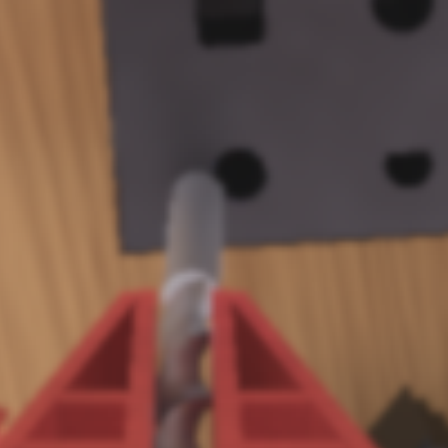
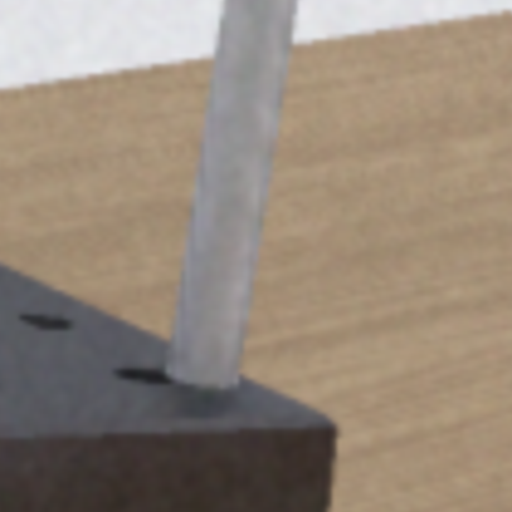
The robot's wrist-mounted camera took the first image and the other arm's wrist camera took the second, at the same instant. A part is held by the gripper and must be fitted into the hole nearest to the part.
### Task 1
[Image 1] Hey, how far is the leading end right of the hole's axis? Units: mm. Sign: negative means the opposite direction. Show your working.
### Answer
Leading end at [197, 194], hole at [239, 175]
Gap along the axis ≈ 0.3 mm
Pushed straight in, it lands at [197, 194]
Its miss has a component of 43.4 px left
Scale that way ≈ 9.23 px/mm
Offset = 43.4 / 9.23 = 4.7 mm
=> -4.7

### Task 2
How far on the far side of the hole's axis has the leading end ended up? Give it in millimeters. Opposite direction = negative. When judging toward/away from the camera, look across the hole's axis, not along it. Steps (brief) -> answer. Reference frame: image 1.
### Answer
Image 1: leading end at [197, 194], hole at [239, 175]
Image 2: leading end at [200, 385], hole at [149, 374]
Let g be the gap along the axis, d the offset away from image 1's camera, and s the offset to the right in image 1
s ≈ -4.7 mm
In image 1 it looks 1.6 mm out along the axis: 0.26 g + 0.97 d + 0.04 s = 1.6
In image 2 it looks -0.4 mm out along the axis: 0.98 g + 0.11 d + 0.19 s = -0.4
Solving: g = 0.3 mm, d = 1.8 mm
=> 1.8

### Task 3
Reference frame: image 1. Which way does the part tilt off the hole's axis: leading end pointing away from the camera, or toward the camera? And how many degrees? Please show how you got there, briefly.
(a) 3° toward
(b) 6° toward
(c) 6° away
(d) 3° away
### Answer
If it were straight, the part would be seen about 15° from end-on
It's seen about 18° from end-on
Its rear end leans 18 - 15 = 3° away from the camera, so its leading end points toward the camera
=> a
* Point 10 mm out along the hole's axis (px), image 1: [242, 200]
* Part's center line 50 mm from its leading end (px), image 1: [186, 378]
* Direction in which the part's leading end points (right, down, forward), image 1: [0.03, -0.31, 0.95]
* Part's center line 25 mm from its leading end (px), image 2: [252, 55]
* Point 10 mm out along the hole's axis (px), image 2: [161, 245]
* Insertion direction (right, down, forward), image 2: [-0.08, 0.98, 0.17]
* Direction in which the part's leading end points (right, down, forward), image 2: [-0.14, 0.97, 0.18]
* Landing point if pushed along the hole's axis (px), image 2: [200, 388]

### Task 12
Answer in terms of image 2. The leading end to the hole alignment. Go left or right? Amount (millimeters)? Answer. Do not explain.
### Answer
Left, 3.9 mm

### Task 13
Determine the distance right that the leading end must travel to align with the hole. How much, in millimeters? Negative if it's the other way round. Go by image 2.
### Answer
-3.9
